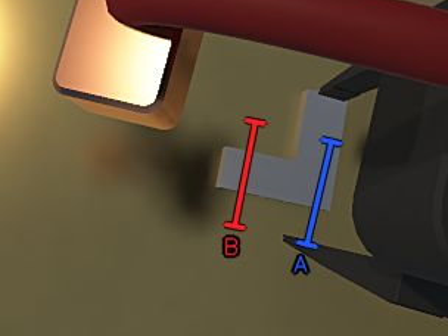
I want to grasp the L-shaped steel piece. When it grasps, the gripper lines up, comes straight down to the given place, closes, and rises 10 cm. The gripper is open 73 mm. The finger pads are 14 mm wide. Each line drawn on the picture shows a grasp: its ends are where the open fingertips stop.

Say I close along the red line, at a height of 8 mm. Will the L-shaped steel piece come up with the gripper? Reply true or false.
true
